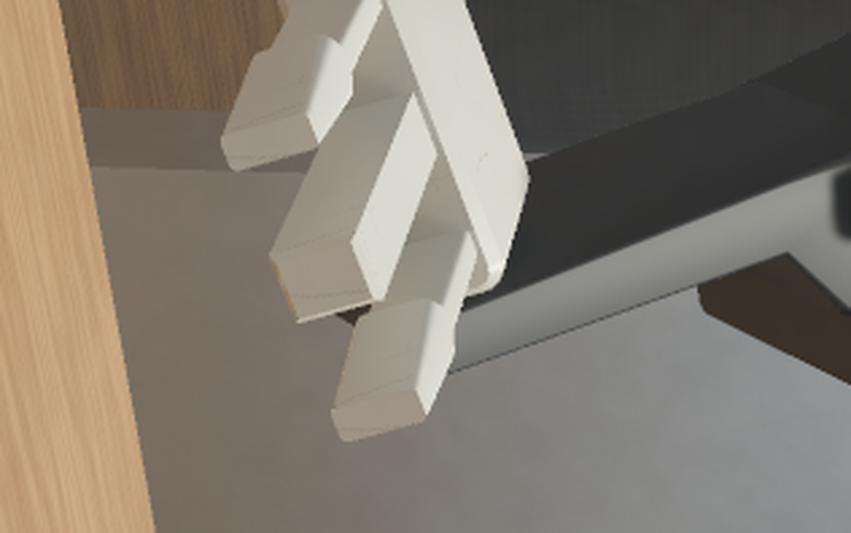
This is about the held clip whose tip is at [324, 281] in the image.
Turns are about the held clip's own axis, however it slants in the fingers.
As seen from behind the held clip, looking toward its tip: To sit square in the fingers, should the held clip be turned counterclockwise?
Yes

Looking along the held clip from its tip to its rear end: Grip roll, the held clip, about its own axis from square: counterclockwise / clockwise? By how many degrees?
16.5° counterclockwise

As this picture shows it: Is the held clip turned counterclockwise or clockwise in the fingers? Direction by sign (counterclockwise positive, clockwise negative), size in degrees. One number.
16.5

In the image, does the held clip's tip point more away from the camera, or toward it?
Toward
